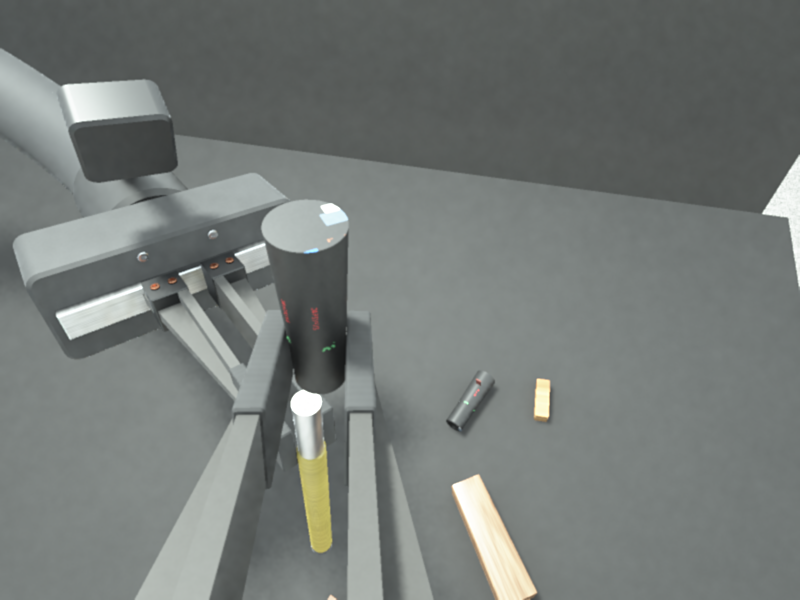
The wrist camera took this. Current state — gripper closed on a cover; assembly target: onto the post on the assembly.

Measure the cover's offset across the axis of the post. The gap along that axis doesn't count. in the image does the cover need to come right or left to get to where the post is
left
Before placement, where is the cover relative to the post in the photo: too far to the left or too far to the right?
It's too far to the right.
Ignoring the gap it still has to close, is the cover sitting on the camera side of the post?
Yes
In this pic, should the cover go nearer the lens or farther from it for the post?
Farther
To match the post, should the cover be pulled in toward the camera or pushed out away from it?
Pushed out
